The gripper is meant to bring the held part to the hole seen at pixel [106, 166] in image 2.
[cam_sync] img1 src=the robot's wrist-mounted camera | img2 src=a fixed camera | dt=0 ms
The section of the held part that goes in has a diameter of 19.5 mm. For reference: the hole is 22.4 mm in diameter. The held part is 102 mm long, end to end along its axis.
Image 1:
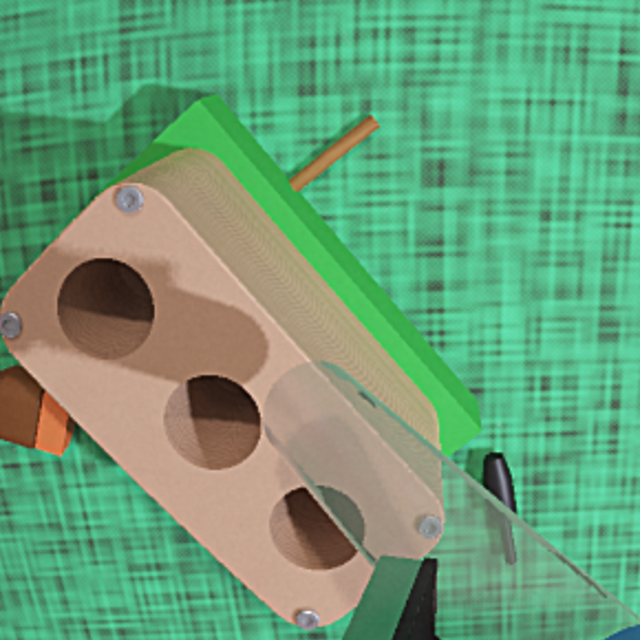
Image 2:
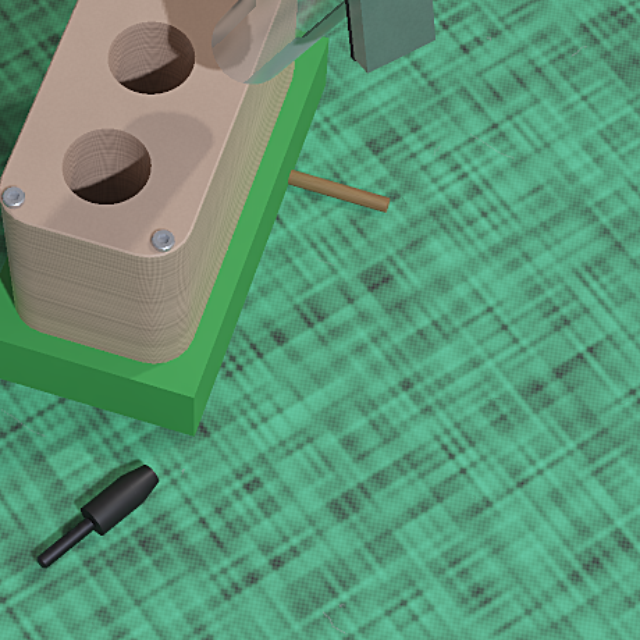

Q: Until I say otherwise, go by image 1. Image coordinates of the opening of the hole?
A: (316, 528)
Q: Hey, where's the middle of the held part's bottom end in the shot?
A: (310, 409)
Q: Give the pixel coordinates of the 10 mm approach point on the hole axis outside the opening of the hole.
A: (313, 551)
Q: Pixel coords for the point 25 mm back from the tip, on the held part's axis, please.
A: (360, 461)
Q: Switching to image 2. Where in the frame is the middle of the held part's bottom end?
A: (249, 46)
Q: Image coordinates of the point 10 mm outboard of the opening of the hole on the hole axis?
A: (105, 144)
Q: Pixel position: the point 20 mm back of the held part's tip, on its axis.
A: (269, 27)
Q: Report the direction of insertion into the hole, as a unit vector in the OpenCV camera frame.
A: [-0.01, 0.45, 0.89]
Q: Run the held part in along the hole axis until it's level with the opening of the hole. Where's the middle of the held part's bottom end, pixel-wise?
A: (248, 104)
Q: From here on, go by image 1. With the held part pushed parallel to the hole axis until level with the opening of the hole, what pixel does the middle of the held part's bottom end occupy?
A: (322, 362)
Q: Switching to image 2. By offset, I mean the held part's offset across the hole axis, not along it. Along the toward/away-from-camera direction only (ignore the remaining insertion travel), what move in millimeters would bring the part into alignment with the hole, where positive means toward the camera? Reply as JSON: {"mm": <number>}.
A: {"mm": 17.5}
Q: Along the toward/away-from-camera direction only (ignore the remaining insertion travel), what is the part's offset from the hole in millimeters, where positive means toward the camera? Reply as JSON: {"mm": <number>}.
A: {"mm": -17.5}
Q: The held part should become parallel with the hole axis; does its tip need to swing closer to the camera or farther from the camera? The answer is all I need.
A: Closer
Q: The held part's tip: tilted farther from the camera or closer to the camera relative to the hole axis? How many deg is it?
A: 22° farther
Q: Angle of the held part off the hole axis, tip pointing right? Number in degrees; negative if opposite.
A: -12
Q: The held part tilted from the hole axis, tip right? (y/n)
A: No
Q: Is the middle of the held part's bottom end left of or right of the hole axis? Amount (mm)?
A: 36.0 mm right
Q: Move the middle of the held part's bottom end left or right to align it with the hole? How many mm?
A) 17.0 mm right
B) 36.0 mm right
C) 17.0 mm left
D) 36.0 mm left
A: D
